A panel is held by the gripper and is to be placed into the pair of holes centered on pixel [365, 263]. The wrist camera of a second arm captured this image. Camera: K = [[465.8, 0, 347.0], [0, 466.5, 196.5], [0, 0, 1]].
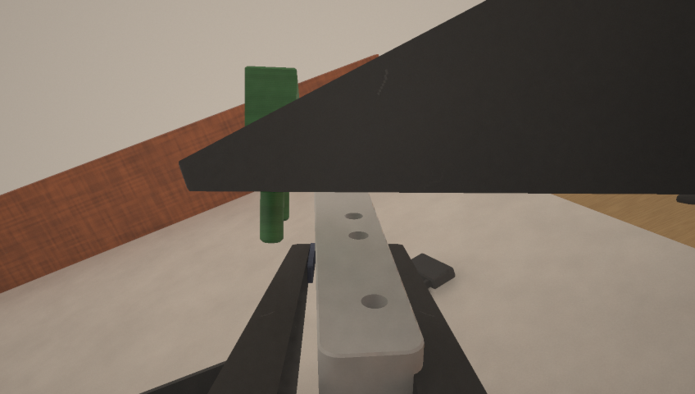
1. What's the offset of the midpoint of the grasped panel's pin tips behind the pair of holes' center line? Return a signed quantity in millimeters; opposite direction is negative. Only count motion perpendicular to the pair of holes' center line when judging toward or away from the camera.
+4.1
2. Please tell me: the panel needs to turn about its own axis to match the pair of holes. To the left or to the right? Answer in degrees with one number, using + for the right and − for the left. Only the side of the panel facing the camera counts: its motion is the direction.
-1
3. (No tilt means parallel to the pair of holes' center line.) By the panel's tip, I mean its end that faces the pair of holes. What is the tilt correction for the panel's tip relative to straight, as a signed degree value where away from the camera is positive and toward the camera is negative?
+14°
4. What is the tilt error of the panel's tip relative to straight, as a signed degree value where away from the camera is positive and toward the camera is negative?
-14°
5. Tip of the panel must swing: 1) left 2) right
2
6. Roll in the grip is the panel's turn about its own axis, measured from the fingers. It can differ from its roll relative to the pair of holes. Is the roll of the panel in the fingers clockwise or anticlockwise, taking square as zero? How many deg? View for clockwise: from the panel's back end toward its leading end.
31° anticlockwise
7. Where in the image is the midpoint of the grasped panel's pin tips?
(276, 229)
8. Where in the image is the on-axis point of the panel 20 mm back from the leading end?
(277, 143)
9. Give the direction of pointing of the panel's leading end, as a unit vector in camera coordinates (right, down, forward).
[-0.02, 1.00, 0.08]
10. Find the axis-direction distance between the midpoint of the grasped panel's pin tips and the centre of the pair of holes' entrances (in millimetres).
7.6
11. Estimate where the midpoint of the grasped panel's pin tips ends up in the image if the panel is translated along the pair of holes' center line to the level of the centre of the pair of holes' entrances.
(278, 258)
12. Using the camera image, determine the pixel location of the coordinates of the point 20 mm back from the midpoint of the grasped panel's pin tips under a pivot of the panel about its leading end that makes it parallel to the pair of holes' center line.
(271, 145)
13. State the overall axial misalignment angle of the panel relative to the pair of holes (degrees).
14
